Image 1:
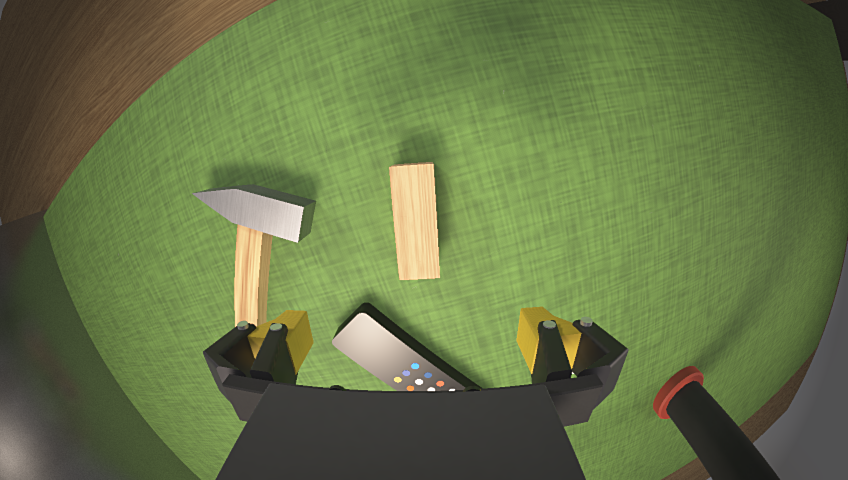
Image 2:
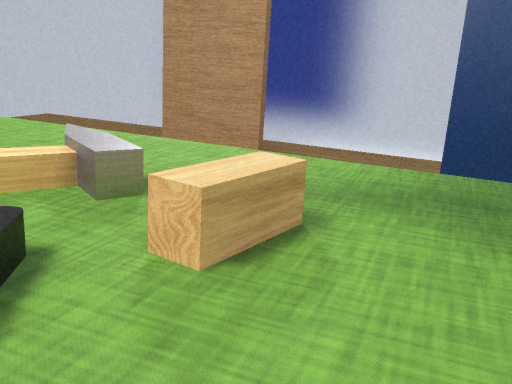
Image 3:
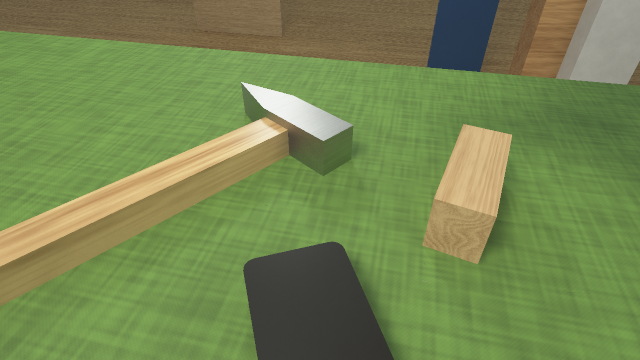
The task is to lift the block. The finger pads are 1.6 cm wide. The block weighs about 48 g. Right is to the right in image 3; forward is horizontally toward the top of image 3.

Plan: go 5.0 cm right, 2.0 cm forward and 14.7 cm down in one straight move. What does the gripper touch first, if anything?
The block
